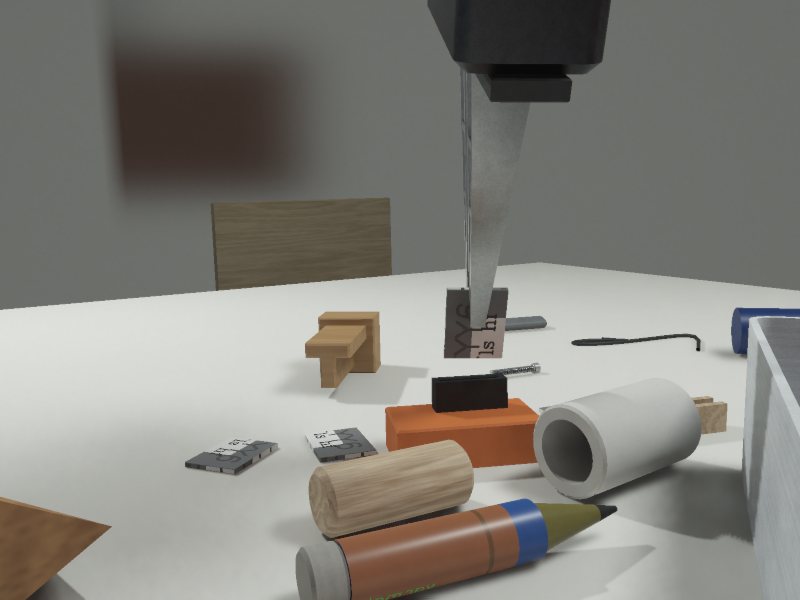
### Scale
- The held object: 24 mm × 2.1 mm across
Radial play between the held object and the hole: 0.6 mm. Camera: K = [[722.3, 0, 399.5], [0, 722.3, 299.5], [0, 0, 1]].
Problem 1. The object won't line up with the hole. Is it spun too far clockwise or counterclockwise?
It's spun 8° too far clockwise.

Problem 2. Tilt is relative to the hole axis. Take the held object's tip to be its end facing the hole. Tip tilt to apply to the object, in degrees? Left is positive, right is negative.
-4°

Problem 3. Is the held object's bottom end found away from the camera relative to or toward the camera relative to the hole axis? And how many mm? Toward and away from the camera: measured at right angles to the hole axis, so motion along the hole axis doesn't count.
toward, 5.1 mm

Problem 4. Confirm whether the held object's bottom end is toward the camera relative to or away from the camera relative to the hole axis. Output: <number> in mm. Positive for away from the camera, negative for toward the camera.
-5.1

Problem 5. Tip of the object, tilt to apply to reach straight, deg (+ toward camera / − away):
20°

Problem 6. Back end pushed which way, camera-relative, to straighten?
Away from the camera.

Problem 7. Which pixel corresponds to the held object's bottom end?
x=472, y=357

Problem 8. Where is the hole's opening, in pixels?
x=469, y=378

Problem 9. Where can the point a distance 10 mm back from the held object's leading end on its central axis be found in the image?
x=474, y=336

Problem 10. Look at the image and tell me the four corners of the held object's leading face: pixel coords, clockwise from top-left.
x=443, y=356, x=501, y=355, x=502, y=358, x=443, y=358

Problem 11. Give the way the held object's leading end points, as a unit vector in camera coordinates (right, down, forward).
[-0.01, 0.88, 0.48]

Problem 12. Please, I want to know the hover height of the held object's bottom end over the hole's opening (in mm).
10.1 mm

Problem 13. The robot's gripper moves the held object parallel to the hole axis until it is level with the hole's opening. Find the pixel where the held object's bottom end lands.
x=472, y=381

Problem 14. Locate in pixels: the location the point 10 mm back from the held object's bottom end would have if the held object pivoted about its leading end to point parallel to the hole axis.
x=472, y=333
